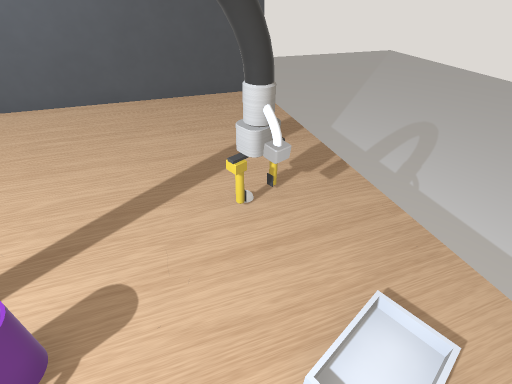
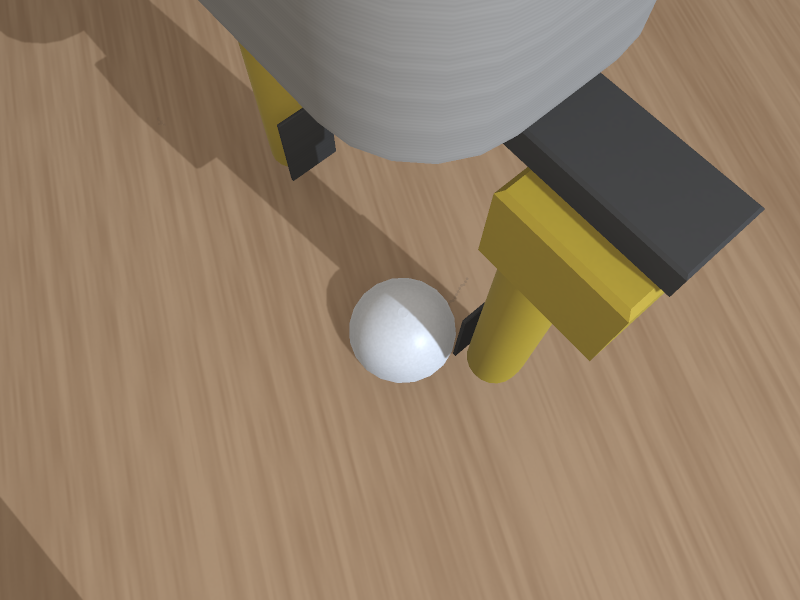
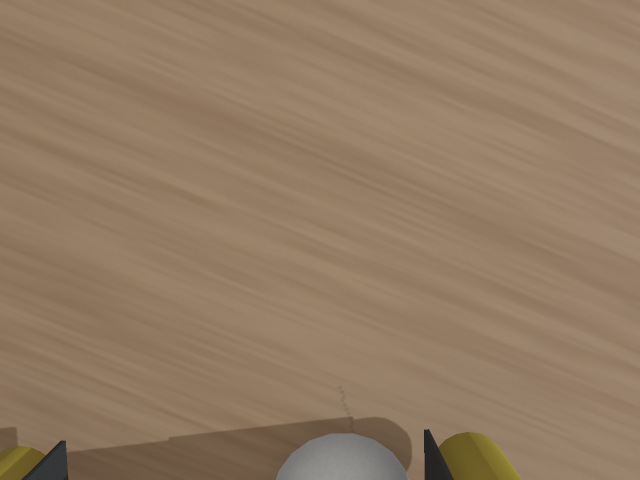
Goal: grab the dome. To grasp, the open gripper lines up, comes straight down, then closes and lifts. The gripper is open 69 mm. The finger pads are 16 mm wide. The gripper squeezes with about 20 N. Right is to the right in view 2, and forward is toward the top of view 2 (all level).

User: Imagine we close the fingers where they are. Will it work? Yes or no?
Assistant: No
